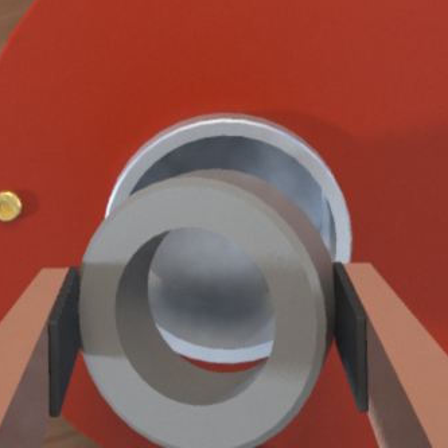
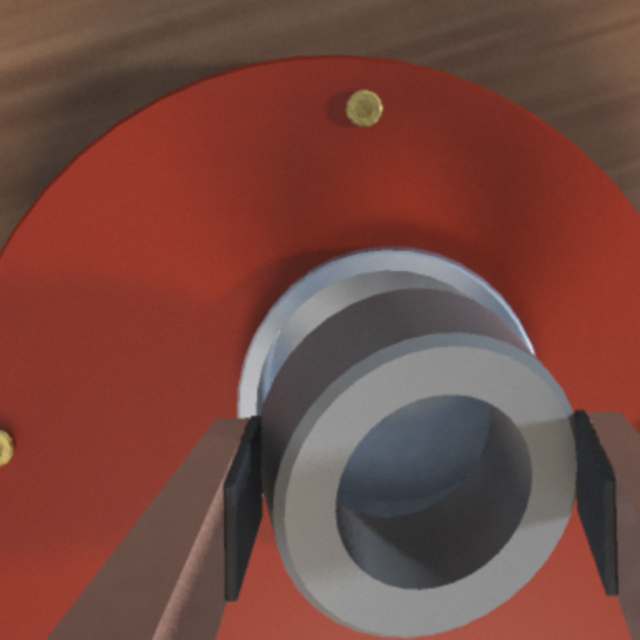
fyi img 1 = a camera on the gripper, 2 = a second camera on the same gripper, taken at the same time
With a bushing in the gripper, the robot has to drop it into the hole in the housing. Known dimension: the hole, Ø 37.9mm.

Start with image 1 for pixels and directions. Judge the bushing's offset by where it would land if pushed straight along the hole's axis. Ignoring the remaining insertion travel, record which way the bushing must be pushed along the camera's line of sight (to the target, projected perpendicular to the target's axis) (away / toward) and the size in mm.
Toward, 1 mm
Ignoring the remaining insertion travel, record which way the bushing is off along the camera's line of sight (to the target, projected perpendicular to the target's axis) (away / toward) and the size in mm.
Away, 1 mm
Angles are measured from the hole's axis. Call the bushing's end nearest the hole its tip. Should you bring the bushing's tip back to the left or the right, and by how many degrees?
The left, 15.5°
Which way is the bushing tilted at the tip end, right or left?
Right
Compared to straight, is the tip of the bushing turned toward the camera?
No
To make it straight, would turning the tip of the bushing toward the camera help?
Yes
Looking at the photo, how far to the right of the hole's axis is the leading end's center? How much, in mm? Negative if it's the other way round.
-2
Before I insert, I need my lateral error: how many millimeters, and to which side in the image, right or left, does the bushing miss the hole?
2 mm, left
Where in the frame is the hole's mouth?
[227, 243]
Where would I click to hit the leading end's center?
[218, 291]
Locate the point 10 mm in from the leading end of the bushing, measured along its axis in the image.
[200, 307]
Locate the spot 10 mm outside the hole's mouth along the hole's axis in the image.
[229, 268]
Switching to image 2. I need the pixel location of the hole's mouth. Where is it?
[390, 407]
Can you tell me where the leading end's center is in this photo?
[402, 429]
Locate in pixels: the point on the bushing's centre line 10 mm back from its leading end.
[425, 473]
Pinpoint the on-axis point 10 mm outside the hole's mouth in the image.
[388, 430]
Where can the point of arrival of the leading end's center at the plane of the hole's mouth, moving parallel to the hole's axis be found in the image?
[403, 396]
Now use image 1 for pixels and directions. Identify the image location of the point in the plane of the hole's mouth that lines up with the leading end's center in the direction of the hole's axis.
[216, 252]
